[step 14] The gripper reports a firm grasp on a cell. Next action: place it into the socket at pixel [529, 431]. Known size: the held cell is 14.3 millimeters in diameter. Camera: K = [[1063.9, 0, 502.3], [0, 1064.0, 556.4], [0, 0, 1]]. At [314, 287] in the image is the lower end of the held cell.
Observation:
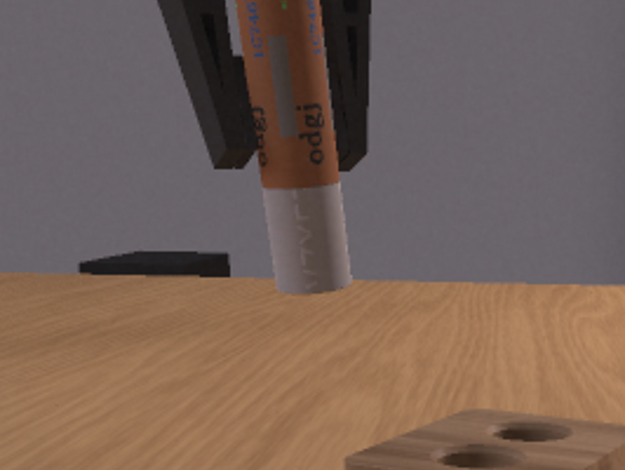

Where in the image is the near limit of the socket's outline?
[533, 440]

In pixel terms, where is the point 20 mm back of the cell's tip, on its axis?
[300, 178]

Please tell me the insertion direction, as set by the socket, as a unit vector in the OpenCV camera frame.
[-0.02, 0.94, 0.34]

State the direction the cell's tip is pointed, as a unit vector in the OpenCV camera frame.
[0.05, 0.90, 0.43]

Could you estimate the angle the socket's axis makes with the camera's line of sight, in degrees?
77

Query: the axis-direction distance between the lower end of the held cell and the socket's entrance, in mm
28.1

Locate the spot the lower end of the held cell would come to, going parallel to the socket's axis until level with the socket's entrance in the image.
[320, 430]

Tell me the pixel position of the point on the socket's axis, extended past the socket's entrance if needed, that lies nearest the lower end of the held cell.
[533, 290]

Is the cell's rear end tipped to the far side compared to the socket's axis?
No

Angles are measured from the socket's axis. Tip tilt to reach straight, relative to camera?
5° toward the camera.

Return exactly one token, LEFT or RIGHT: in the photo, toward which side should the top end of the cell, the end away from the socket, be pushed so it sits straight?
RIGHT

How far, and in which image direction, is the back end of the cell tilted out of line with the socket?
5° to the left

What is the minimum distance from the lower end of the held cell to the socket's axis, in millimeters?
42.5
